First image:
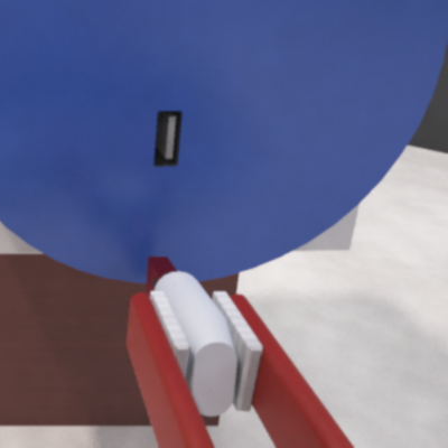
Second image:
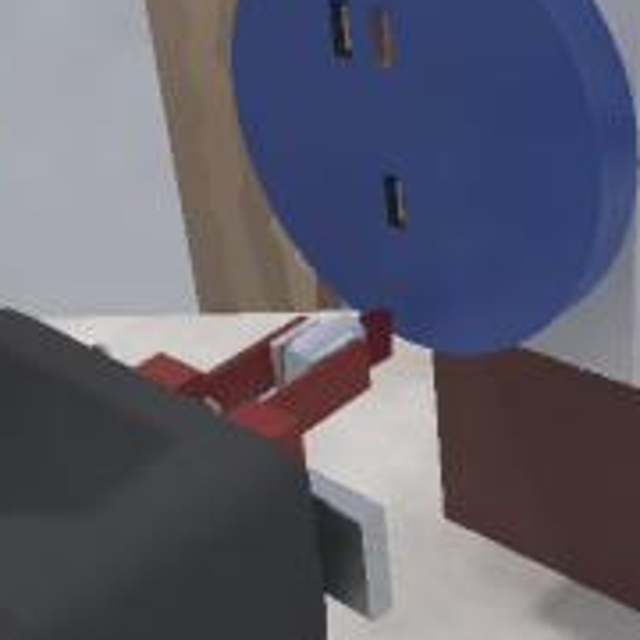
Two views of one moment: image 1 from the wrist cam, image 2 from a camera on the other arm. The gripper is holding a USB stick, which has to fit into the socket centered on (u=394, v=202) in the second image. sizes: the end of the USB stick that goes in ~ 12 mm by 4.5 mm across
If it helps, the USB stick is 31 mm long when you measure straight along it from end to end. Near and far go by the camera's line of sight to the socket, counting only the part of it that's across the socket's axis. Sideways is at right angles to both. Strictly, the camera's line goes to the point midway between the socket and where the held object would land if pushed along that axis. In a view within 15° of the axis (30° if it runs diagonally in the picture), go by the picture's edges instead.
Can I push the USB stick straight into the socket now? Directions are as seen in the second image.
Not yet. Tilt the USB stick's rear end 5° toward the bottom of the picture and 4° away from the viewer, pivoting on its tip. Move the USB stick 24.7 mm toward the top of the picture and 20.7 mm toward the viewer. Then slide it straight in.

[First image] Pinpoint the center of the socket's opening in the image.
x=167, y=139

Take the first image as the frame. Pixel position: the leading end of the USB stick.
x=156, y=280

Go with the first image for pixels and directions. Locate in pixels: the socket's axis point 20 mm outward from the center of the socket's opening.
x=204, y=176

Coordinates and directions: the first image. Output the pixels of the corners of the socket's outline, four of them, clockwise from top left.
x=157, y=110, x=182, y=110, x=177, y=166, x=153, y=166

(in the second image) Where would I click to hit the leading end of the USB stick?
x=386, y=331

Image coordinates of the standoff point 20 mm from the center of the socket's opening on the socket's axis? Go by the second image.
x=333, y=235

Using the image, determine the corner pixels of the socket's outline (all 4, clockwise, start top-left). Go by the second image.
x=383, y=173, x=401, y=178, x=405, y=230, x=388, y=225

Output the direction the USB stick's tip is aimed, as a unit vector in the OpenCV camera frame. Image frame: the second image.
[0.69, -0.33, 0.65]

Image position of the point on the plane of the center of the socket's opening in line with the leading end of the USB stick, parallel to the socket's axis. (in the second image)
x=399, y=323

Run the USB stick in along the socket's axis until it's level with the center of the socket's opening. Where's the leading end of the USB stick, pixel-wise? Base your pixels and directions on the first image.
x=150, y=268

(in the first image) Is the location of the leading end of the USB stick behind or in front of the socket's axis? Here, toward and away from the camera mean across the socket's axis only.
Behind

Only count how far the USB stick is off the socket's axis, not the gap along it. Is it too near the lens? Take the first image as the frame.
No

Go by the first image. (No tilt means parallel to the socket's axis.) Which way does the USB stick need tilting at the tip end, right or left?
Right

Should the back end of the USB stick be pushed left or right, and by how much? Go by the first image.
Left, 4°
